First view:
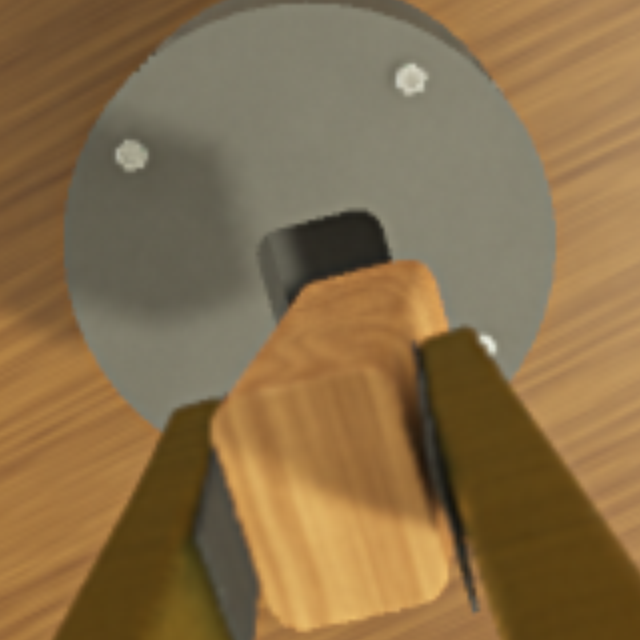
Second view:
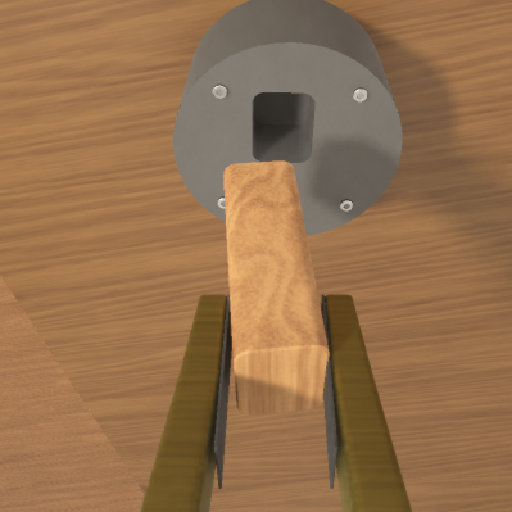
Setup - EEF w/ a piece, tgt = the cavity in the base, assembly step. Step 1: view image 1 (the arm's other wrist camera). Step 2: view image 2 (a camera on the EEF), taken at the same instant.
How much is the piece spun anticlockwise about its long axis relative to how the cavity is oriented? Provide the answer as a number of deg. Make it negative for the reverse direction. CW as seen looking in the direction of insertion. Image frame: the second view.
1.5
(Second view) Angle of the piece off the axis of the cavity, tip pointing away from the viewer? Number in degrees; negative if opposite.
-5.7
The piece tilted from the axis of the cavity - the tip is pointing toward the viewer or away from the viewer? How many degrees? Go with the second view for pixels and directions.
toward, 5.7°
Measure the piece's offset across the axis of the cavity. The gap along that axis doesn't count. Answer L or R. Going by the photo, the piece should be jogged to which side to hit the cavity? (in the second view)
R
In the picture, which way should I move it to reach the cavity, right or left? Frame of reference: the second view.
right
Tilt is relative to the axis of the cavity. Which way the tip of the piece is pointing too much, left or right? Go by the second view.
It points too much to the left.
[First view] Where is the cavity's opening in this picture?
(335, 299)
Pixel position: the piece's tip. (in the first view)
(384, 360)
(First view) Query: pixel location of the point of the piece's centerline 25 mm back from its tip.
(366, 409)
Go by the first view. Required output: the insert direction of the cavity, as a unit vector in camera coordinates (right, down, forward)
[0.01, -0.34, 0.94]
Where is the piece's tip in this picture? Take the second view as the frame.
(259, 196)
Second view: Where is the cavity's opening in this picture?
(282, 128)
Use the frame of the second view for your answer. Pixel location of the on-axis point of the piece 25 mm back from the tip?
(266, 260)
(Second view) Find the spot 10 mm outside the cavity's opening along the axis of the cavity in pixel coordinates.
(282, 144)
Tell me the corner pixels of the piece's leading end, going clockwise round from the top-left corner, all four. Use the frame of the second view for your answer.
(224, 164), (292, 160), (290, 225), (228, 229)
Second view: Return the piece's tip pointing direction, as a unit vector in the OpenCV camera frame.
[-0.10, -0.67, 0.73]
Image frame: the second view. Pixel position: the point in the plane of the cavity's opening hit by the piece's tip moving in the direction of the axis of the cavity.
(261, 129)
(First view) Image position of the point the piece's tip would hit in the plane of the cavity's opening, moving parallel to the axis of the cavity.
(377, 286)
